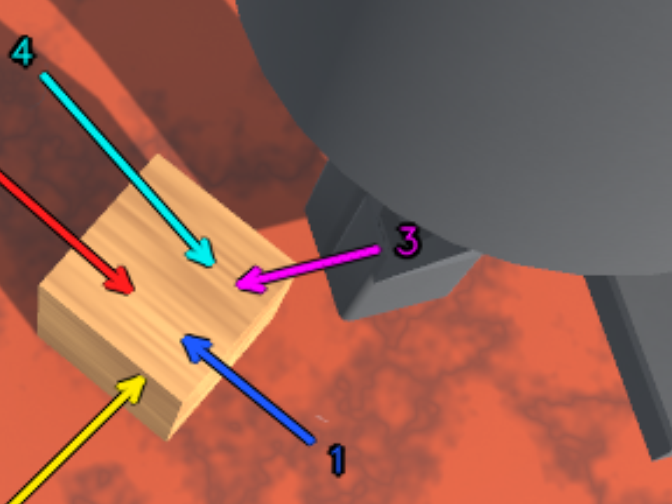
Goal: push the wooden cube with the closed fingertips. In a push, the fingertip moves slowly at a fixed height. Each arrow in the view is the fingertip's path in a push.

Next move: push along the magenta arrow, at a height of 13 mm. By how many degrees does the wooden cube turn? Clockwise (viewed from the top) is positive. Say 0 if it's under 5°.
10
